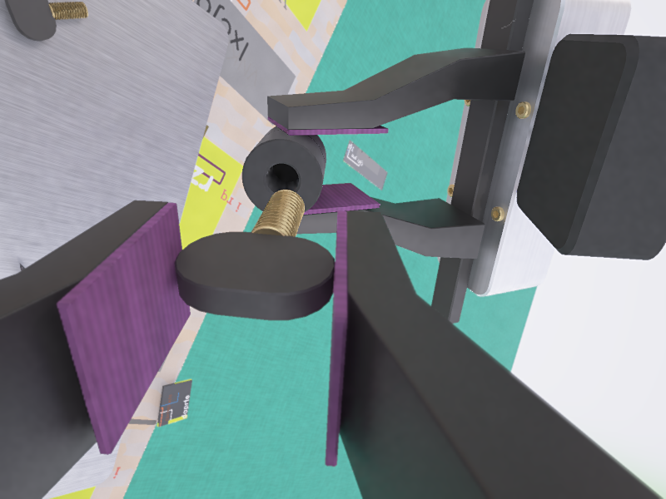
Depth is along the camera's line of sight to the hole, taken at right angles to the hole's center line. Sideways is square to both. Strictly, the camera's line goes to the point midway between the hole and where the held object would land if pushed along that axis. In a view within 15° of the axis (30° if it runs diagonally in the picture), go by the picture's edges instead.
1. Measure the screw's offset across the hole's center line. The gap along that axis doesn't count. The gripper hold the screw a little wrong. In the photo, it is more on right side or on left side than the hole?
Right side
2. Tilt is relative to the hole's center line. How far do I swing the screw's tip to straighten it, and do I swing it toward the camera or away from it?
5°, away from the camera
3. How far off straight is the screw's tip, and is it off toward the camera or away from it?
5°, toward the camera
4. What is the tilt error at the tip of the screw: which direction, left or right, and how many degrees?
Right, 2°
